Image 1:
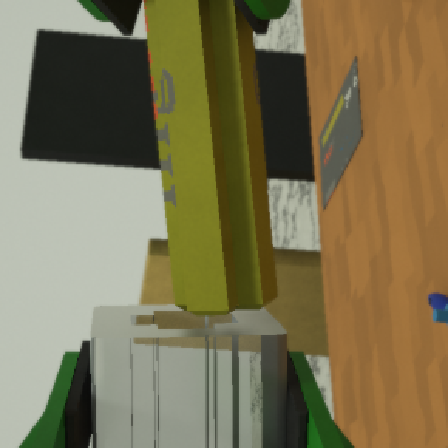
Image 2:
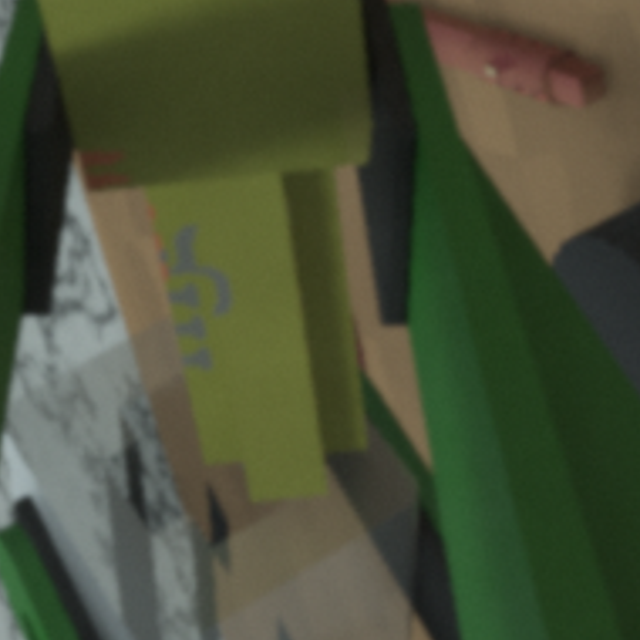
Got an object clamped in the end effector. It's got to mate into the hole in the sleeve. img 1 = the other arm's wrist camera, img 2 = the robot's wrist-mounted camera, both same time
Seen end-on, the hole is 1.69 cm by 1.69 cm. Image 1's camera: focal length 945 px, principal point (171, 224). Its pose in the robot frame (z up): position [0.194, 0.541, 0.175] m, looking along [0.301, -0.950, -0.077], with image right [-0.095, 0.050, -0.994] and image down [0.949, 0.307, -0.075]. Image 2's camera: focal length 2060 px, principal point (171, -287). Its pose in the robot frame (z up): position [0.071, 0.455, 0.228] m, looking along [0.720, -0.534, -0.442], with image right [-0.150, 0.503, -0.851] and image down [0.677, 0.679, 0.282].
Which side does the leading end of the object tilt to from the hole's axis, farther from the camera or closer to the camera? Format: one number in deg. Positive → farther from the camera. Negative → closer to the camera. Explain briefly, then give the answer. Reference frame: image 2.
If it were straight, the object would be seen about 33° from end-on
It's seen about 30° from end-on
Its rear end leans 33 - 30 = 3° closer to the camera, so its leading end points farther from the camera
Answer: 3

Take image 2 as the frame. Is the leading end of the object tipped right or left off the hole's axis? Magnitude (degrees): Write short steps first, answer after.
Leading end at (284, 428)
50 mm back along its center line: (226, 86)
If it were straight, that would be at (273, 54)
The difference has a component of 48.6 px left
At about 13.05 px/mm, that's 48.6 / 13.05 = 3.7 mm
Its rear end leans asin(3.7 / 50) = 4° that way, so its leading end points right
Answer: Right, 4 degrees

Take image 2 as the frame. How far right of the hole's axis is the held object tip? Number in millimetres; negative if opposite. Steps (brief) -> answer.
Leading end at (284, 428), hole at (205, 452)
Gap along the axis ≈ 2.4 mm
Pushed straight in, it lands at (284, 442)
Its miss has a component of 79.9 px right
Scale that way ≈ 10.79 px/mm
Offset = 79.9 / 10.79 = 7.4 mm
Answer: 7.4

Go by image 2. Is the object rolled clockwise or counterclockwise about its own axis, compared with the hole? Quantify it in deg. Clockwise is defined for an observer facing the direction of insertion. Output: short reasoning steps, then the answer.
Across its leading end, its midline runs from (215, 434) to (353, 421)
Matched to the hole, that would run from (226, 465) to (341, 391)
So it's rolled about 29° clockwise
Answer: Clockwise, 29 degrees

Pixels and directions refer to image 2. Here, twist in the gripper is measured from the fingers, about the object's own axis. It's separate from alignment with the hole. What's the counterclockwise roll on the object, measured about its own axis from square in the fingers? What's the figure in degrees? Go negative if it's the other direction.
3

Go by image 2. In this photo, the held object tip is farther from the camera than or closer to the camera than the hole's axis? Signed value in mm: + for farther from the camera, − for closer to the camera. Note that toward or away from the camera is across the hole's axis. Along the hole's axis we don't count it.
0.6

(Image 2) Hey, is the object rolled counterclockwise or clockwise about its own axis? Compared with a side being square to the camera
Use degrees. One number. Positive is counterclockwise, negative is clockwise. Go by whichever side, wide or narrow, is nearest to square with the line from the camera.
-4

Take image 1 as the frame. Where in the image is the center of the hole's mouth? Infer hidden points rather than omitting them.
(183, 319)

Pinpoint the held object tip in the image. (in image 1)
(226, 306)

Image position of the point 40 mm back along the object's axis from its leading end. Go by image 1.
(201, 51)

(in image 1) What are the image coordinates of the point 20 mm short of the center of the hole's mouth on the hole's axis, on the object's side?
(182, 194)

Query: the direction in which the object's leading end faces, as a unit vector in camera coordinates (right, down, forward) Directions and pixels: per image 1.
[0.10, 0.99, 0.09]

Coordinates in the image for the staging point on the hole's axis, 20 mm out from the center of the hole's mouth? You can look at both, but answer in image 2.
(195, 320)

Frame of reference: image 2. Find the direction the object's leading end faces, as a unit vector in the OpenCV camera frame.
[0.12, 0.75, 0.65]

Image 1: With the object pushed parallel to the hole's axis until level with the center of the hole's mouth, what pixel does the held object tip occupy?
(226, 321)

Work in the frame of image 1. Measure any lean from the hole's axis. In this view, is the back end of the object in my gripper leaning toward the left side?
Yes

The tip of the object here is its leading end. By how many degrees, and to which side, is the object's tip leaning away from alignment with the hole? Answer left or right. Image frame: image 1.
5 degrees, right

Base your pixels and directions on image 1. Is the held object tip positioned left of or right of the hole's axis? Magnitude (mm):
Right, 7.0 mm

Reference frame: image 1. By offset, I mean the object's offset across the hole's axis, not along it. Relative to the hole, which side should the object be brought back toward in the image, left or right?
Left
